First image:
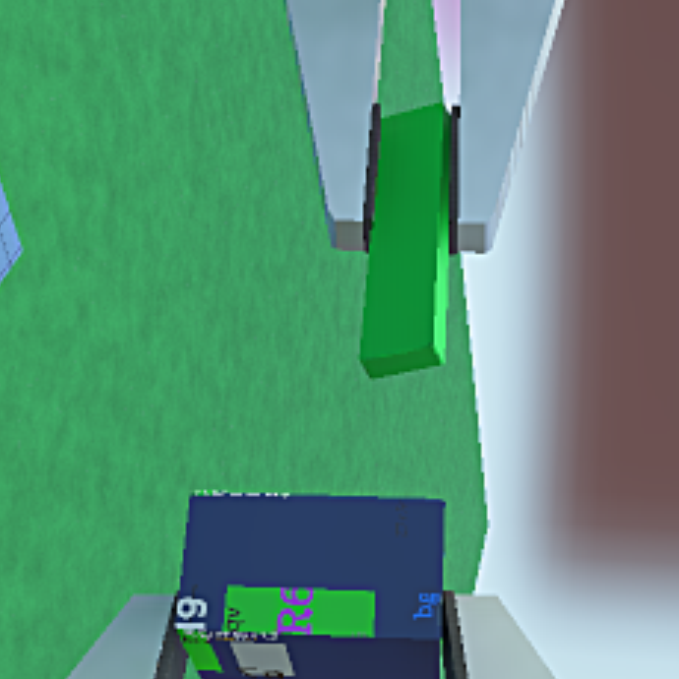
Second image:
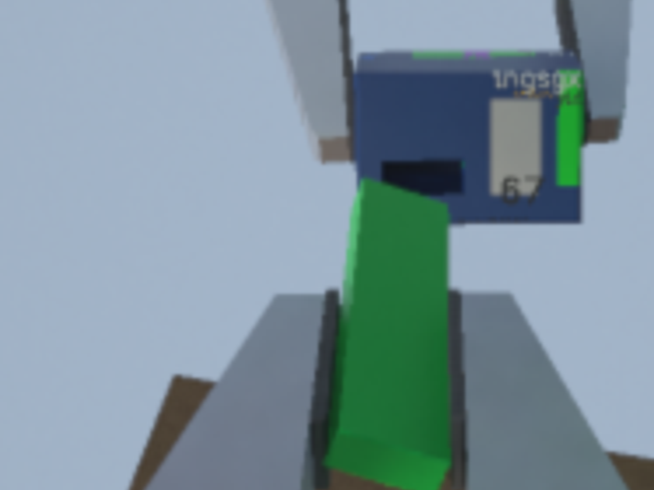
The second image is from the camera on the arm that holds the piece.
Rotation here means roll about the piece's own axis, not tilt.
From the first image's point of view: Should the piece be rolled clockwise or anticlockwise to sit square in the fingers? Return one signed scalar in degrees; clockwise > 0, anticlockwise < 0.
20
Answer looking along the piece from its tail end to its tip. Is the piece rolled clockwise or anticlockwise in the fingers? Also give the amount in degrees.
20 degrees clockwise
